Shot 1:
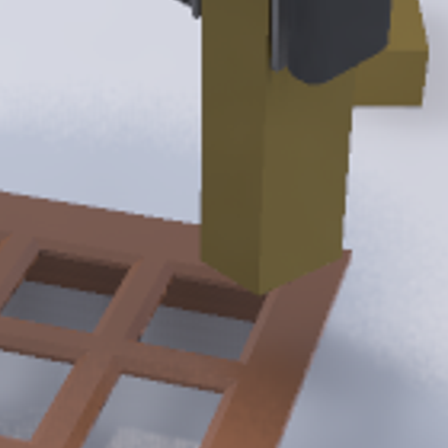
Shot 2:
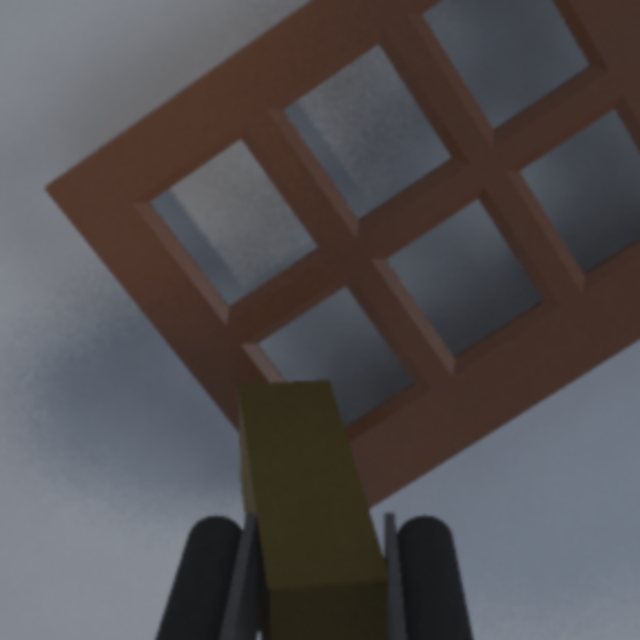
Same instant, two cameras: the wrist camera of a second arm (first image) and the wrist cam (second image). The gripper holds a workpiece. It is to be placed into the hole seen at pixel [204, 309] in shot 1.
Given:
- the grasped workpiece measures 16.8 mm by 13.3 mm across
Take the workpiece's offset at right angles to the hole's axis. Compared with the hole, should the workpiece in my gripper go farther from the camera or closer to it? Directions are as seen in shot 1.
It should go farther from the camera.
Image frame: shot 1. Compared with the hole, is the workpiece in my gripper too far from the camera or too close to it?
It's too close to the camera.
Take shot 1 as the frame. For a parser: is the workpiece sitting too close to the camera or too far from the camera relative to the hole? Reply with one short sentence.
It is too close to the camera.
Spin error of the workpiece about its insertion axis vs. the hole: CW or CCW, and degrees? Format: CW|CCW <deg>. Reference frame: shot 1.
CW 34
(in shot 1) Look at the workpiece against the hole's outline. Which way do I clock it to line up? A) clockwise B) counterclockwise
B
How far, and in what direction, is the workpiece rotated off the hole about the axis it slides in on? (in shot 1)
34 degrees clockwise
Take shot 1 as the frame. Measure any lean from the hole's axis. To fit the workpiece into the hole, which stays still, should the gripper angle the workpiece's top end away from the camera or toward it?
Angle the top end 3 degrees toward the camera.
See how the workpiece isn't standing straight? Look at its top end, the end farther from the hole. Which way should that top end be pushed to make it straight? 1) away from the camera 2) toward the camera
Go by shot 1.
2
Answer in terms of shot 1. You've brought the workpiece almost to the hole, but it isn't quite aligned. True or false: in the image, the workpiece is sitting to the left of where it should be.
False
